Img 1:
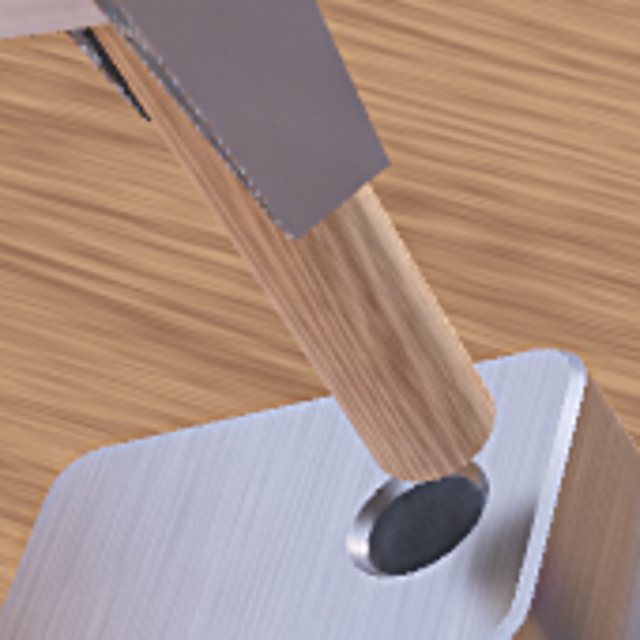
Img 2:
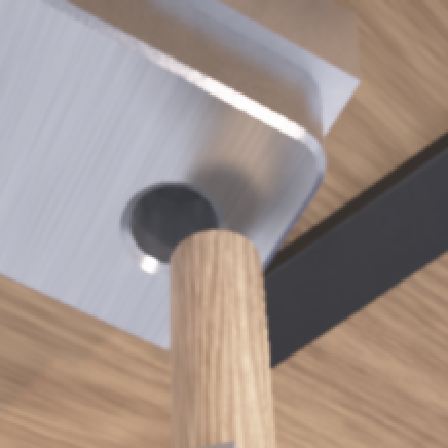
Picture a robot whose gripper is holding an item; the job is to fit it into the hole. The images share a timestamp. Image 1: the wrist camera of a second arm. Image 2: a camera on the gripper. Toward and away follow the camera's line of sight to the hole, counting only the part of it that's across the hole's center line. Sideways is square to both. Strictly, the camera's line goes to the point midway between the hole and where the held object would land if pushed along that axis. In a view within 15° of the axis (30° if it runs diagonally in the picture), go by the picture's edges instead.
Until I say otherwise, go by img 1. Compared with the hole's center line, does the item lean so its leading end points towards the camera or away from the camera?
away
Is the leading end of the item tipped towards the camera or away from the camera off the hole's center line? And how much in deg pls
away, 11°
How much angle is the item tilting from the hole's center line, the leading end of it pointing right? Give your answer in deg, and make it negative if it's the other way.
-3
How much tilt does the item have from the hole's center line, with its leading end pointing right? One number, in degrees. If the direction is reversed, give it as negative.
-3
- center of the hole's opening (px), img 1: [417, 516]
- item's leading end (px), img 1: [433, 427]
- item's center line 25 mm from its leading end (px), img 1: [336, 270]
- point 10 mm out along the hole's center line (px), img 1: [371, 452]
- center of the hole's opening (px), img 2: [173, 231]
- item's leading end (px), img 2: [215, 266]
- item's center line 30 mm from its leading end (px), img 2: [221, 417]
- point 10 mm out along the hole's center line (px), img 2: [169, 265]
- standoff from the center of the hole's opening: 9.1 mm
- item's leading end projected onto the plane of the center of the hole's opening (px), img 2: [217, 235]
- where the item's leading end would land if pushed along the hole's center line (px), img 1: [474, 486]
